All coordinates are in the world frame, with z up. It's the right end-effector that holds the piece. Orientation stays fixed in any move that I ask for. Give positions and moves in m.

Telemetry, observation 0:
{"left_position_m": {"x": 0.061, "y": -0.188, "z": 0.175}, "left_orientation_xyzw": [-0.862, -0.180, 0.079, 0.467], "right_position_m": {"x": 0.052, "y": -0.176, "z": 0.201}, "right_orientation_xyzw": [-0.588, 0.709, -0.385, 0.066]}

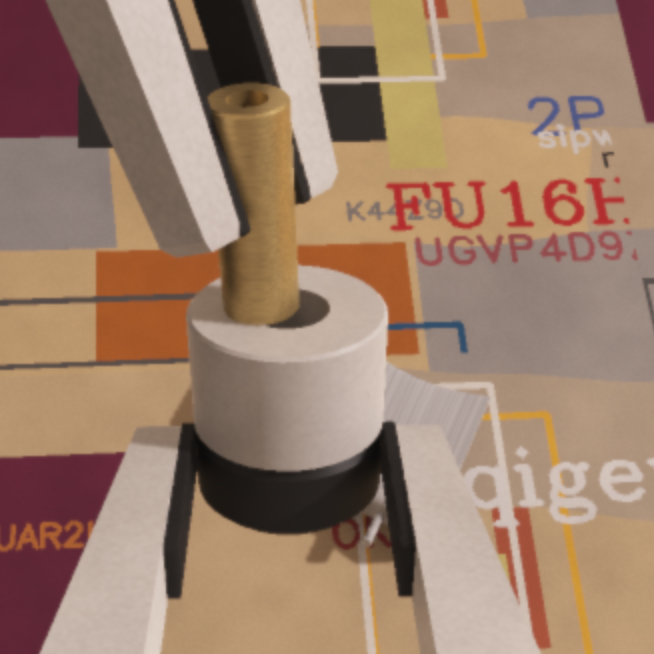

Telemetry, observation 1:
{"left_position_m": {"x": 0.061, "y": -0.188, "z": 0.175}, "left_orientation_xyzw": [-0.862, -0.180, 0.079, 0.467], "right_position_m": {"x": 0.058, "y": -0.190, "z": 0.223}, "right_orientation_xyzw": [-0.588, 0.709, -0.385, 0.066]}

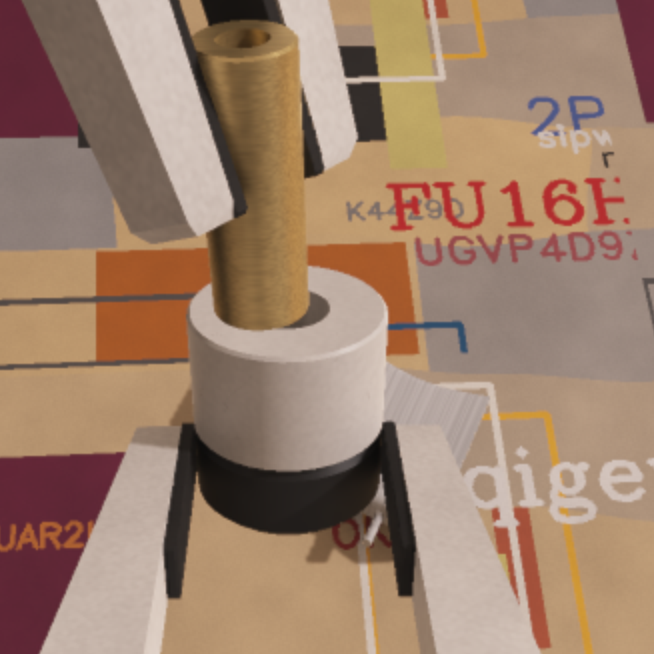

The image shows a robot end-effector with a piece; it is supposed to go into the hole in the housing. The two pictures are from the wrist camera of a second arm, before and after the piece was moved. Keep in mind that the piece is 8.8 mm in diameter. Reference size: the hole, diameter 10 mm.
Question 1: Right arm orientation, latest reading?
[-0.588, 0.709, -0.385, 0.066]
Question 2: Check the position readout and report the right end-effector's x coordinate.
0.058 m
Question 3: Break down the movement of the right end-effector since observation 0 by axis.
{"x": 0.006, "y": -0.014, "z": 0.022}
